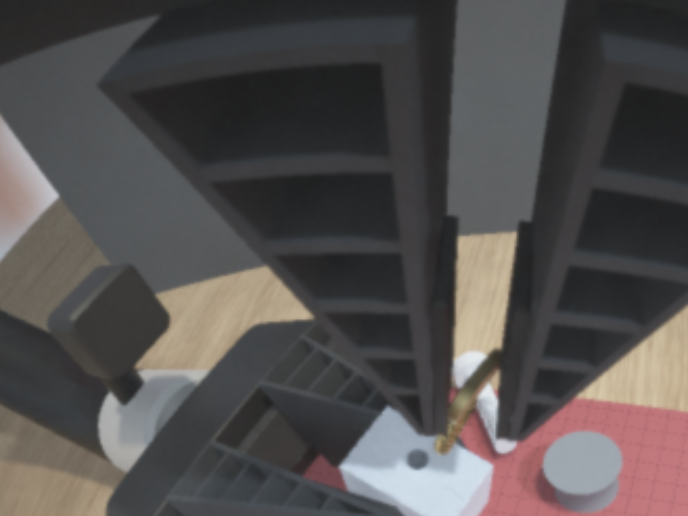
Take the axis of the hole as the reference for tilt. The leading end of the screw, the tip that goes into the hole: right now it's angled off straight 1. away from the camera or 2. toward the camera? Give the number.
1

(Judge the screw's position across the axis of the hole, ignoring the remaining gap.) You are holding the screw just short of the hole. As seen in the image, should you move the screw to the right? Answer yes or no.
No

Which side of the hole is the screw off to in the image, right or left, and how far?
Right, 5 mm

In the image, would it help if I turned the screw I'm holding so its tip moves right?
Yes

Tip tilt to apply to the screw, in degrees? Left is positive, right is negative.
-11°

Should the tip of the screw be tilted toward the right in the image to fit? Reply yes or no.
yes

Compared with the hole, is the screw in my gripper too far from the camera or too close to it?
It's too far from the camera.
